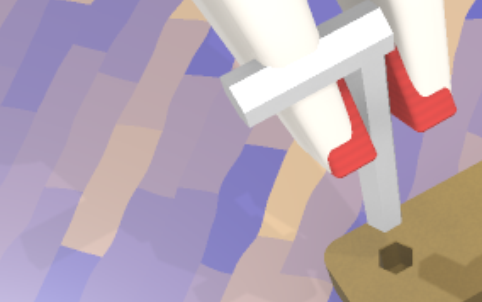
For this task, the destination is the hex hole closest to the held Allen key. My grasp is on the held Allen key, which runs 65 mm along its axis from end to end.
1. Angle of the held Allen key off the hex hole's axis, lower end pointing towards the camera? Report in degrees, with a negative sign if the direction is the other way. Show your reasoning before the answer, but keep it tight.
If it were straight, the held Allen key would be seen about 34° from end-on
It's seen about 26° from end-on
Its tail end leans 34 - 26 = 8° towards the camera, so its lower end points away from the camera
So: -8
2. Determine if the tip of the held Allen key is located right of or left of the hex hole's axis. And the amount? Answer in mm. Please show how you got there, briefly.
Lower end at (384, 215), hex hole at (395, 257)
Gap along the axis ≈ 14.2 mm
Pushed straight in, it lands at (392, 251)
Its miss has a component of 1.5 px left
Scale that way ≈ 4.53 px/mm
Offset = 1.5 / 4.53 = 0.3 mm
So: left, 0.3 mm
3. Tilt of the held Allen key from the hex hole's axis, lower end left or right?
left
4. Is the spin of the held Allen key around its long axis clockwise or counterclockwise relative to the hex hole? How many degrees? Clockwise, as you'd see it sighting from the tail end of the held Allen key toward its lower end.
counterclockwise, 2°
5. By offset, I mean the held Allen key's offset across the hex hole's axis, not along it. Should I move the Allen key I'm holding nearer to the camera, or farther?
I should move it nearer.
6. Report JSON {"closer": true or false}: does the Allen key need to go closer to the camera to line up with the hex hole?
{"closer": true}
